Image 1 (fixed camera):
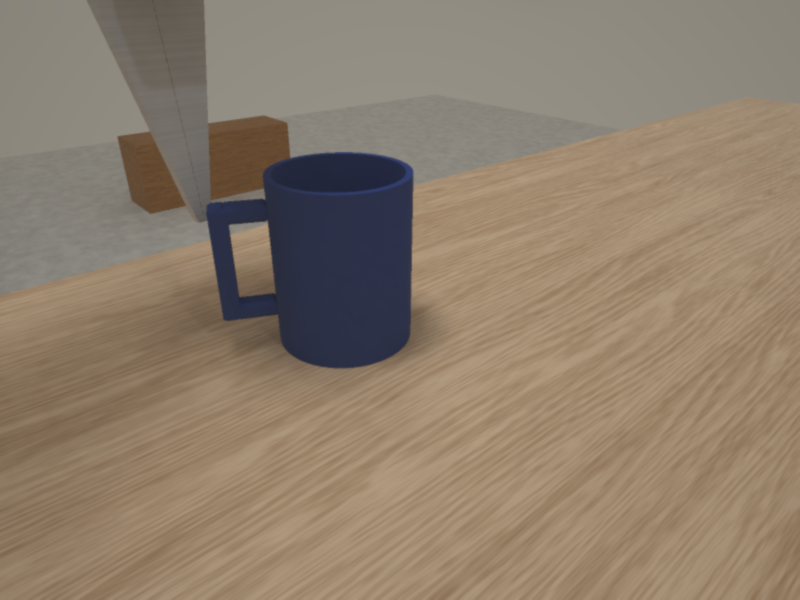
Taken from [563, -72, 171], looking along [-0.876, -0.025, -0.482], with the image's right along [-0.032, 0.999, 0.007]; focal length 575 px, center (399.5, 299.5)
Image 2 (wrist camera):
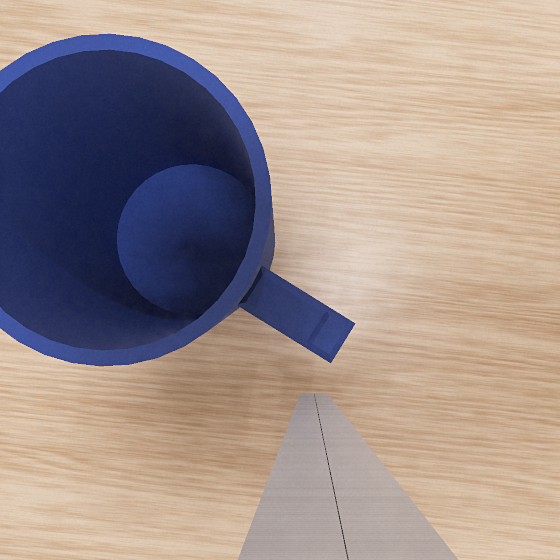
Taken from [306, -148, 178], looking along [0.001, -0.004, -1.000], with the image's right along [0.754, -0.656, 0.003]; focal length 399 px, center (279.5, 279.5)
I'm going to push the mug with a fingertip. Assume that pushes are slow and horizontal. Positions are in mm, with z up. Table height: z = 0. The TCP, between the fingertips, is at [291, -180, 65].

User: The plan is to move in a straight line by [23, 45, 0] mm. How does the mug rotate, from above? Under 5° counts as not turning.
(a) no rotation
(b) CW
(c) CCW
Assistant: c

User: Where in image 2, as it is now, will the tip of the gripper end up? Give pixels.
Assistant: [271, 226]

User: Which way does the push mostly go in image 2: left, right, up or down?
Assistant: up

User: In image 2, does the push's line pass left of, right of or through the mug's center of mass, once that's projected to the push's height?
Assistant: Right of it
